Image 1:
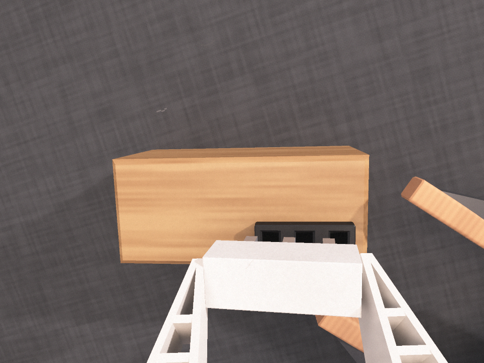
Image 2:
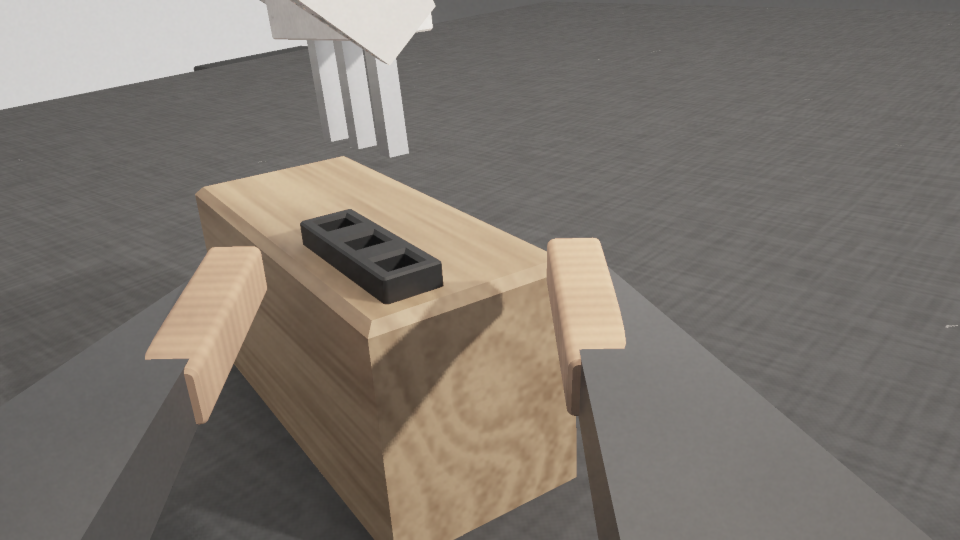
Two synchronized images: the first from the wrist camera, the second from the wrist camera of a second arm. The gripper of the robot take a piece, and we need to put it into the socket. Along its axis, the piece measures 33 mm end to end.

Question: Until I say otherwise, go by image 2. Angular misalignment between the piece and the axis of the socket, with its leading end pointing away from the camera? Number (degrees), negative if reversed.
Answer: -4

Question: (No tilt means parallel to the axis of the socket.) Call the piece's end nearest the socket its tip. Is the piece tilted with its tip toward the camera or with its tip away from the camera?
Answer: It's tilted 4° with its tip toward the camera.

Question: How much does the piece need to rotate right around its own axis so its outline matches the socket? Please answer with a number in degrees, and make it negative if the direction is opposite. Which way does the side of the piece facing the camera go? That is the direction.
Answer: 0

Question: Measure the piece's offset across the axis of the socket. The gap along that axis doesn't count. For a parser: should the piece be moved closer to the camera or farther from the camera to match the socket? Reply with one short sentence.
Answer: It should be moved closer to the camera.

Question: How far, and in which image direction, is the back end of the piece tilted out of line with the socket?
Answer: 2° to the left

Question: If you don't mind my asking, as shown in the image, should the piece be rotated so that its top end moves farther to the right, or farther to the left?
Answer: Its top end should move 2° farther to the right.
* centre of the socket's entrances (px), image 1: (304, 240)
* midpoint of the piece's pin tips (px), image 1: (289, 242)
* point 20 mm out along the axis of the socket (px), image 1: (307, 260)
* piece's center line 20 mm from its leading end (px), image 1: (284, 266)
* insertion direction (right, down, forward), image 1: [0.11, -0.16, 0.98]
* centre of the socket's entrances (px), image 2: (365, 239)
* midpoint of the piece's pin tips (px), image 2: (363, 145)
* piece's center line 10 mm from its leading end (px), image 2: (354, 89)
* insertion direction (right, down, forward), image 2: [0.06, 0.91, 0.41]
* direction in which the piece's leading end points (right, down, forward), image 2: [0.11, 0.93, 0.35]
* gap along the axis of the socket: 15.3 mm
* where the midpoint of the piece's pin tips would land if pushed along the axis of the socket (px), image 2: (372, 225)
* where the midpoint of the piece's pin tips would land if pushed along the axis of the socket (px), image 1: (289, 229)

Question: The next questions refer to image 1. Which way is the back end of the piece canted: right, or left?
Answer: It's canted left.

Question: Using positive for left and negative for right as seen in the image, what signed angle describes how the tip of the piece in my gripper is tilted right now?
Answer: -4°
